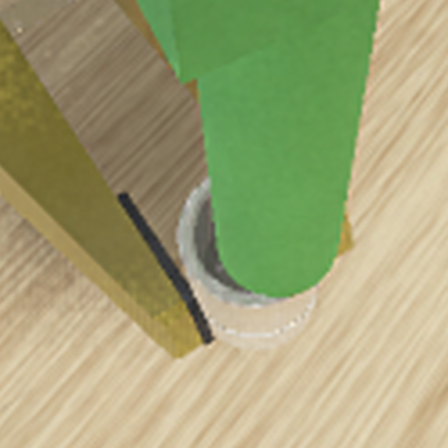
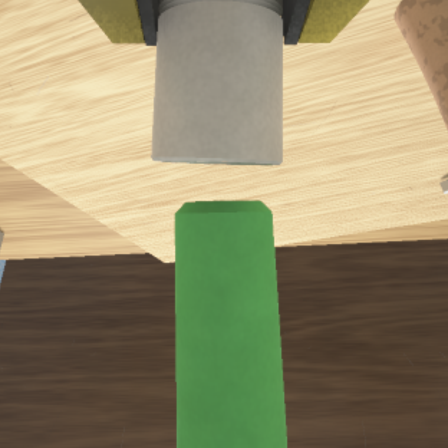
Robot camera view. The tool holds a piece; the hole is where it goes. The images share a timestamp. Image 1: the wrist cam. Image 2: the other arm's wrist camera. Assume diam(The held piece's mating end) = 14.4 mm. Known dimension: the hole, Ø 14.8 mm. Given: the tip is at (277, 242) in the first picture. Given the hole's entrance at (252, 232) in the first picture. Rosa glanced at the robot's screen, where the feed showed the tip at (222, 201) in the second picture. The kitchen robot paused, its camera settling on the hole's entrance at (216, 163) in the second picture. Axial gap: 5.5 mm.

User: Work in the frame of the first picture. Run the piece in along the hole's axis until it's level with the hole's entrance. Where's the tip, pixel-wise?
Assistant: (277, 253)
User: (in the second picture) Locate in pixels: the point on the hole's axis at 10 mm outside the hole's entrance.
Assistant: (214, 235)
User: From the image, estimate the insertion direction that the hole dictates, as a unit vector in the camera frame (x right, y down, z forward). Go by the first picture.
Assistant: [0.02, 0.37, 0.93]
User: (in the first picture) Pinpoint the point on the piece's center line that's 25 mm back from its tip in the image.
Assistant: (279, 156)
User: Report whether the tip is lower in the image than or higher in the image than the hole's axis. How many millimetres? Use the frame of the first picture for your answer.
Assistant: Lower, 2.6 mm
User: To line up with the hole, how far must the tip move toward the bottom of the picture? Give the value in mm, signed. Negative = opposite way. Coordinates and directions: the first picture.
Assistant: -2.6
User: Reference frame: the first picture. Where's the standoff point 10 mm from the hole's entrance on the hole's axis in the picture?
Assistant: (251, 211)
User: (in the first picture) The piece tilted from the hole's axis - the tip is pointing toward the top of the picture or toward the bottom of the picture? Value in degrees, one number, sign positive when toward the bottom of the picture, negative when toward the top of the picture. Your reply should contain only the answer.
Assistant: 6
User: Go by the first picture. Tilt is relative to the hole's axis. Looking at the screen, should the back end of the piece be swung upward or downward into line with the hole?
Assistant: downward
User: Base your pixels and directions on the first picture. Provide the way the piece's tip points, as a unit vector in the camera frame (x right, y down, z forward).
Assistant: [0.01, 0.46, 0.89]
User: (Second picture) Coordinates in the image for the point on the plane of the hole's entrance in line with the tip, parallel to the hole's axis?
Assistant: (223, 164)
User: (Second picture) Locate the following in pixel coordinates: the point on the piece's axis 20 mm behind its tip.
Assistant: (228, 350)
